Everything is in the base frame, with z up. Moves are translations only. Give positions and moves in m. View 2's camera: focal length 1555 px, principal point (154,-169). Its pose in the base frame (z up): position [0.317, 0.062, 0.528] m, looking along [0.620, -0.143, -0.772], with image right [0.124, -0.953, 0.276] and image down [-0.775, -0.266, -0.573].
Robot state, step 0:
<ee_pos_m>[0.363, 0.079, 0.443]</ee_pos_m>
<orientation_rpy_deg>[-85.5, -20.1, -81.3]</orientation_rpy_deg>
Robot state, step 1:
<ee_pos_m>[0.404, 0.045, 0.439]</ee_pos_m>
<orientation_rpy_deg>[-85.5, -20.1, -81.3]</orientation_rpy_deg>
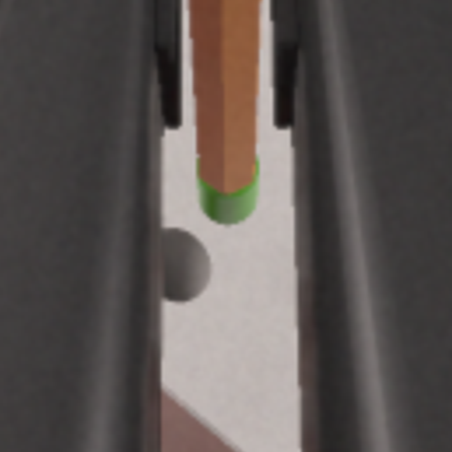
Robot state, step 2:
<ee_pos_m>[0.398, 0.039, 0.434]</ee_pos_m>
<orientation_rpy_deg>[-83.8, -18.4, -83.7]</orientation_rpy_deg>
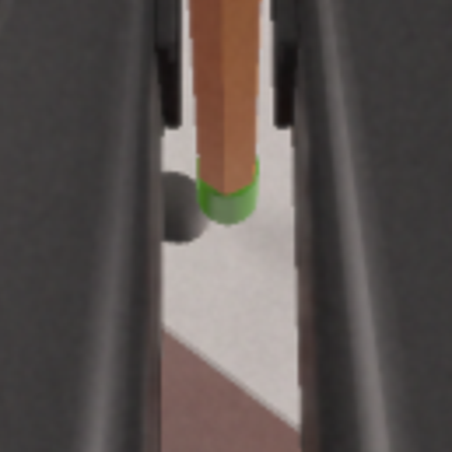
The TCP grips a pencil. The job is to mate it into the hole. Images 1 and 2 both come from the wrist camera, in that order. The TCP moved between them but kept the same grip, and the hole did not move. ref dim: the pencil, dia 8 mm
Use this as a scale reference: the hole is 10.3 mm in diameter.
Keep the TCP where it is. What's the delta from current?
[0.000, 0.000, 0.000]
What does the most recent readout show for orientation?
[-83.8, -18.4, -83.7]
